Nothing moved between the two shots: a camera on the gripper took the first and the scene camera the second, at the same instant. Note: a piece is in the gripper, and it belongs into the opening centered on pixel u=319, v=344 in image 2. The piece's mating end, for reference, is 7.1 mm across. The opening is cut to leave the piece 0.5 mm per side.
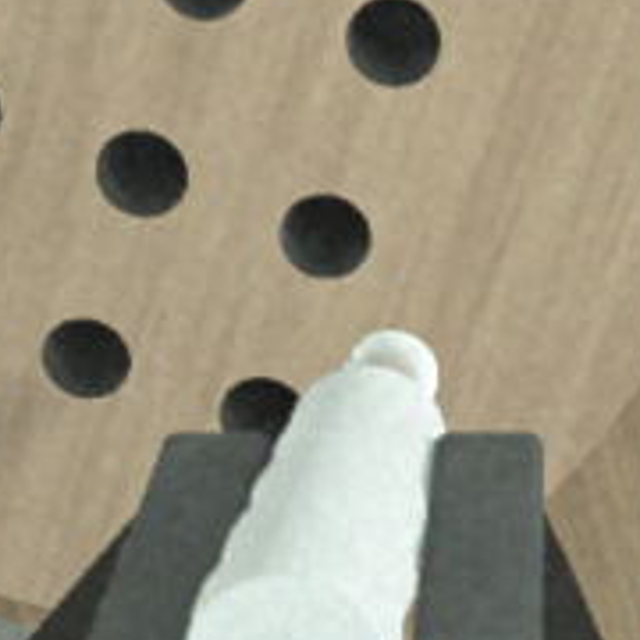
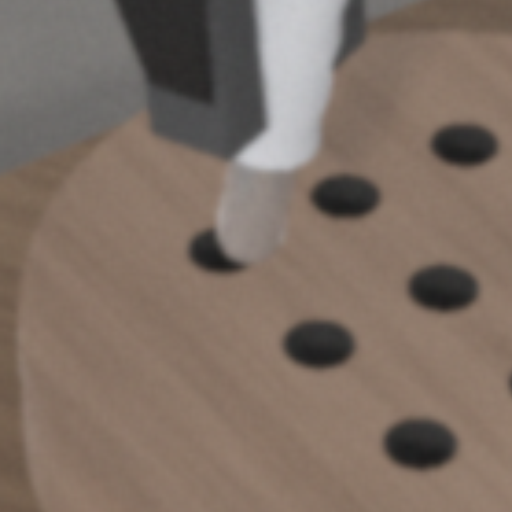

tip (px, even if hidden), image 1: (393, 368)
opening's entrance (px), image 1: (325, 237)
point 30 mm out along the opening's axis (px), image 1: (266, 392)
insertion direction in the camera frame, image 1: [0.01, -0.33, 0.94]
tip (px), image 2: (248, 245)
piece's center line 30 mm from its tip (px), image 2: (286, 31)
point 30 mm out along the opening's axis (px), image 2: (325, 128)
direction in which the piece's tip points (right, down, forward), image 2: [-0.11, 0.64, 0.76]
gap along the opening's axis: 17.3 mm
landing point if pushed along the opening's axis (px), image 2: (246, 366)
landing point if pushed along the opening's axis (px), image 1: (412, 282)

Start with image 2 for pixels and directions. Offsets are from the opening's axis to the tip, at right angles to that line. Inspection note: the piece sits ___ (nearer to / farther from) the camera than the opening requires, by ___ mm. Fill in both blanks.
Nearer to, 3.8 mm

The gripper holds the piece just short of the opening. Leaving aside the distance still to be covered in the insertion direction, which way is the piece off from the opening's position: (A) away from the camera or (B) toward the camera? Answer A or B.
B

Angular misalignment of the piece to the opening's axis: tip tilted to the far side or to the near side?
far side

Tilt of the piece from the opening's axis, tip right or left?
left

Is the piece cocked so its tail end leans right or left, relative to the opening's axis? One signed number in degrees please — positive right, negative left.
7.0

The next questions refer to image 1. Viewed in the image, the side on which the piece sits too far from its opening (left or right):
Right

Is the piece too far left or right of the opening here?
right

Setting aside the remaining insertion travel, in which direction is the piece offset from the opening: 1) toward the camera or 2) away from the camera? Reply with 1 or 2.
2
